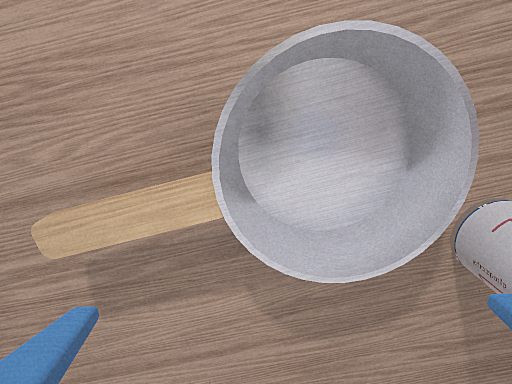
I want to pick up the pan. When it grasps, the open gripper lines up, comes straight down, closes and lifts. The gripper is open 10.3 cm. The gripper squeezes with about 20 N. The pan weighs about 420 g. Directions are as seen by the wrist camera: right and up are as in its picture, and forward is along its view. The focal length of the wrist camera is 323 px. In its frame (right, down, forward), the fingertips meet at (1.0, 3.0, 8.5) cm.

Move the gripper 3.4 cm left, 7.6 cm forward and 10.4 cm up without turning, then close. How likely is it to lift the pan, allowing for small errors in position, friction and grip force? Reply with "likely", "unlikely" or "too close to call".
unlikely

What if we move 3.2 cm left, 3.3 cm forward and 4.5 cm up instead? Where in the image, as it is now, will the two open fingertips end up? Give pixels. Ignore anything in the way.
(55, 156) and (336, 148)

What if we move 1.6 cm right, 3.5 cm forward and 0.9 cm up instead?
(186, 252) and (462, 244)
